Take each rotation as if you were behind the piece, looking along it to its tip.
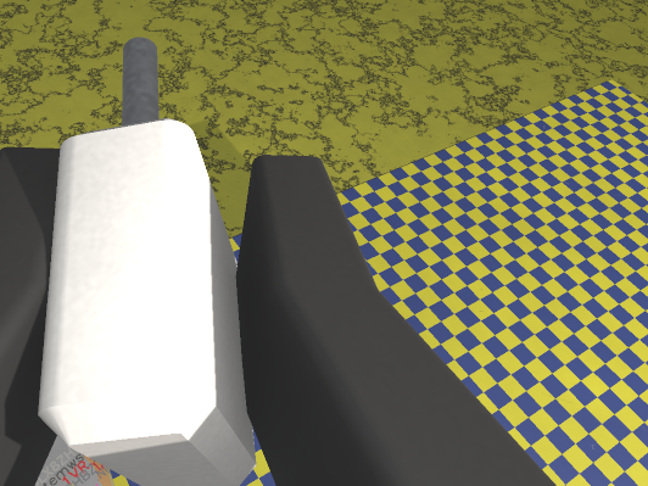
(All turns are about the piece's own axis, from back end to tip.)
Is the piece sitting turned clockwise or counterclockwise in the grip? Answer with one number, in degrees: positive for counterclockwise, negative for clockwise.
15
